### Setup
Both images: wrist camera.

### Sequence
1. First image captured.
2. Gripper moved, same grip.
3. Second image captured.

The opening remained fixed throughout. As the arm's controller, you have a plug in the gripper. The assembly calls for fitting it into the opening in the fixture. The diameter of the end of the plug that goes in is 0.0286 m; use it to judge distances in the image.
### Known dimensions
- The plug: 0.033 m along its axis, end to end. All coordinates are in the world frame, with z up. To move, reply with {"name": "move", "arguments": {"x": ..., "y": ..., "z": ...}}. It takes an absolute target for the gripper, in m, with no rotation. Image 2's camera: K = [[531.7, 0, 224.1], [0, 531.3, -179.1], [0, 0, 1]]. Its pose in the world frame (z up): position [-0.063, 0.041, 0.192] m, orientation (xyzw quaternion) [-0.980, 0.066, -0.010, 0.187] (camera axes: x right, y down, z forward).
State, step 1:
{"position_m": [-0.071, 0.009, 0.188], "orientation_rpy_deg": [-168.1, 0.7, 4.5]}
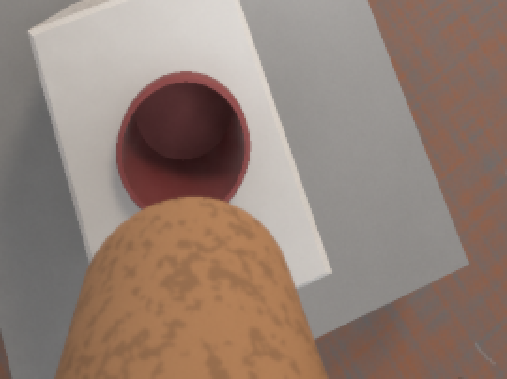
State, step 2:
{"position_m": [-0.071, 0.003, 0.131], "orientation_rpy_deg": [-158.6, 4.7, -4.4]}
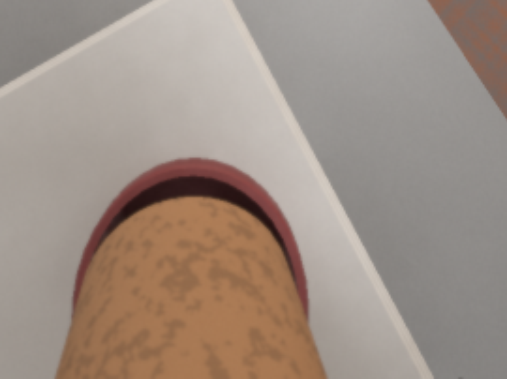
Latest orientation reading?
[-158.6, 4.7, -4.4]
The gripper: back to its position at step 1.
{"name": "move", "arguments": {"x": -0.071, "y": 0.009, "z": 0.188}}
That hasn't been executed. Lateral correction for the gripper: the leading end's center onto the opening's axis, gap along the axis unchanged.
{"name": "move", "arguments": {"x": -0.071, "y": 0.000, "z": 0.131}}
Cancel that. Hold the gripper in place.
{"name": "move", "arguments": {"x": -0.071, "y": 0.003, "z": 0.131}}
